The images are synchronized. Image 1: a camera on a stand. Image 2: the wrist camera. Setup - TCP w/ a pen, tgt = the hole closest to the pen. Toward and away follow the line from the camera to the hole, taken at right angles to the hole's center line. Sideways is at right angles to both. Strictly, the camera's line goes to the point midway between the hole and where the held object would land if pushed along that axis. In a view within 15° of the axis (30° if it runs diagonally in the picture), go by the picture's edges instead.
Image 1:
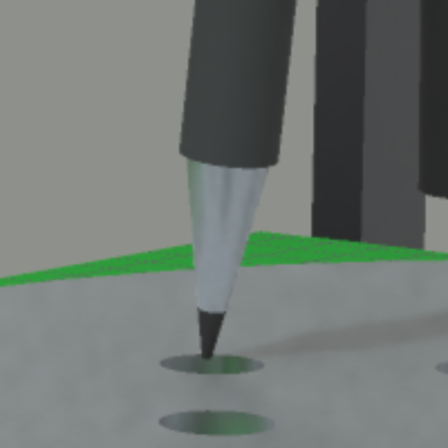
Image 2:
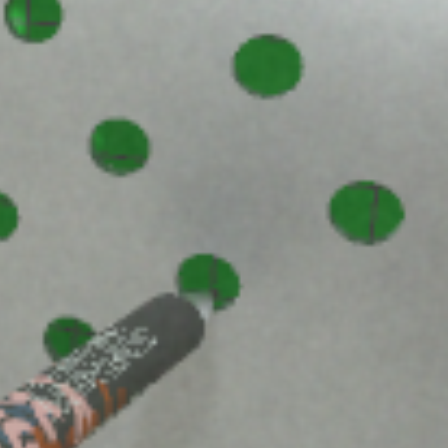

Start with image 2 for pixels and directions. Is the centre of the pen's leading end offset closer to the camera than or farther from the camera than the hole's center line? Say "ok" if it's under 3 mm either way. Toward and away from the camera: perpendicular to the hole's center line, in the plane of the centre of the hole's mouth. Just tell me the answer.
ok

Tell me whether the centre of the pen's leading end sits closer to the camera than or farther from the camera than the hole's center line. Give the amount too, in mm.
Farther, 0.5 mm

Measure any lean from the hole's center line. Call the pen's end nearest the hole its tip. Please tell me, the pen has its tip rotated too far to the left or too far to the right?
Too far to the right.

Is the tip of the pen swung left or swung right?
It's swung right.
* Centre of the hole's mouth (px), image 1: (212, 364)
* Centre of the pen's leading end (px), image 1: (206, 358)
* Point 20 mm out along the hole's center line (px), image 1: (216, 127)
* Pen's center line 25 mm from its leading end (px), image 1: (238, 70)
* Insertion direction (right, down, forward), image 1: [-0.02, 1.00, 0.06]
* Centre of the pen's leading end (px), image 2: (215, 291)
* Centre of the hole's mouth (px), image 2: (207, 283)
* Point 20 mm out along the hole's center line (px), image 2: (178, 331)
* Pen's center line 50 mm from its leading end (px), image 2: (70, 400)
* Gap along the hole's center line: 0.2 mm
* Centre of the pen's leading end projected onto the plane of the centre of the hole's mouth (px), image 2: (216, 291)
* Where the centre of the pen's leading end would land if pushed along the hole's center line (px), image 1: (206, 360)
